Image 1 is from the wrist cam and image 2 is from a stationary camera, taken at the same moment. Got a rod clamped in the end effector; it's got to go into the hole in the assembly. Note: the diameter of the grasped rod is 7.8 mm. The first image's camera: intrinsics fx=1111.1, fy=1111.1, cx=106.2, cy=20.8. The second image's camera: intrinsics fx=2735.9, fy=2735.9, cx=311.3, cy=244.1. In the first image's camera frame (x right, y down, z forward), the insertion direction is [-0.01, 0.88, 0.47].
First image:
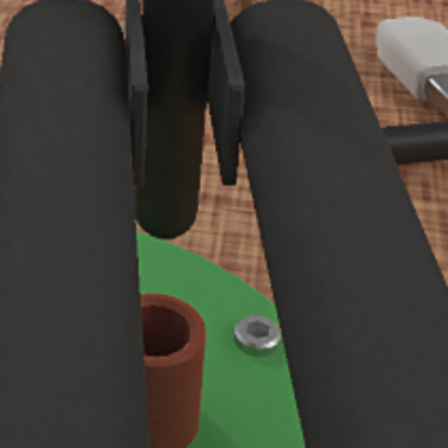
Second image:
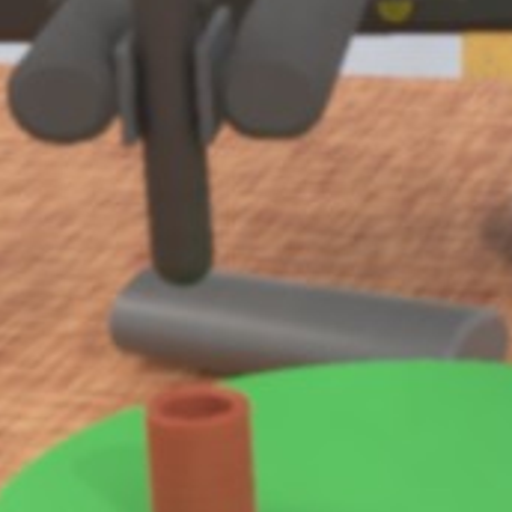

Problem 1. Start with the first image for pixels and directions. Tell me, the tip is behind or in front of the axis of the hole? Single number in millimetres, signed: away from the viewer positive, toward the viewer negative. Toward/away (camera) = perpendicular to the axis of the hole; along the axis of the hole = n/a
0.1
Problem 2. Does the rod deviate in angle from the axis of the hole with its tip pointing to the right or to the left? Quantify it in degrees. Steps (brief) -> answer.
Tip at (164, 231)
30 mm back along its center line: (177, 10)
If it were straight, that would be at (175, 10)
The difference has a component of 2.6 px to the right
At about 9.34 px/mm, that's 2.6 / 9.34 = 0.3 mm
Its rear end leans asin(0.3 / 30) = 1° that way, so its tip points to the left
=> Left, 1°
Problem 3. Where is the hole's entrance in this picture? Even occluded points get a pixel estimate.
(155, 326)
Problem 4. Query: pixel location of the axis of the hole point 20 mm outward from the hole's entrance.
(161, 198)
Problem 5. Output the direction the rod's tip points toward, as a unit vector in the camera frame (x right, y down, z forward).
[-0.02, 0.88, 0.47]
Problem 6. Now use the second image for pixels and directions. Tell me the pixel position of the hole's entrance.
(197, 403)
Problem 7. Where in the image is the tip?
(184, 285)
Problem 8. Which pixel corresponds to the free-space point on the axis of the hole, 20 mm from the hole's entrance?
(186, 245)
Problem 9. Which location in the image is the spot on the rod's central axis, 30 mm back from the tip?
(166, 39)
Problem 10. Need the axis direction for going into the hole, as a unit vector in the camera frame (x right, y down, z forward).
[0.05, 0.95, 0.31]
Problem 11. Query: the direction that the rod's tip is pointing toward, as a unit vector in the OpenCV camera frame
[0.06, 0.95, 0.31]
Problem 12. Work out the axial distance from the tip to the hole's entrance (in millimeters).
15.1 mm
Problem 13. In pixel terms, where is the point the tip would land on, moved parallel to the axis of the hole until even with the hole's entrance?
(192, 403)
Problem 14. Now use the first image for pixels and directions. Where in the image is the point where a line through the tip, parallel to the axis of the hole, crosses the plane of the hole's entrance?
(159, 326)
